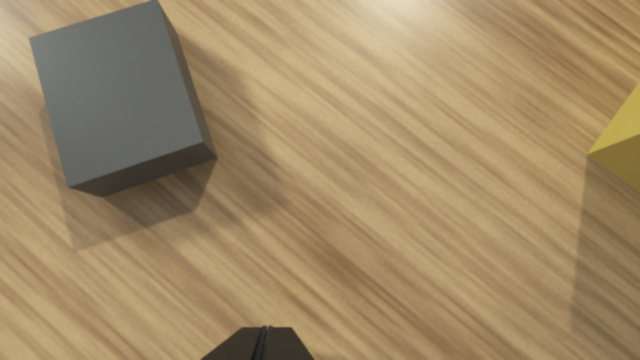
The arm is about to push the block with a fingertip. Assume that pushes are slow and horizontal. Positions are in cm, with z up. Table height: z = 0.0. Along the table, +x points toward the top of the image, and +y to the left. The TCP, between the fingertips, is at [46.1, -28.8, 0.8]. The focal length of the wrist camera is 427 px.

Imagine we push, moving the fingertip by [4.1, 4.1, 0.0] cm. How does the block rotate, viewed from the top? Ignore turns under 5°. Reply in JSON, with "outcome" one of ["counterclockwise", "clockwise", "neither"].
{"outcome": "clockwise"}

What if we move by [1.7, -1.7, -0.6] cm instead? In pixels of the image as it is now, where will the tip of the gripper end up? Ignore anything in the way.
[340, 265]
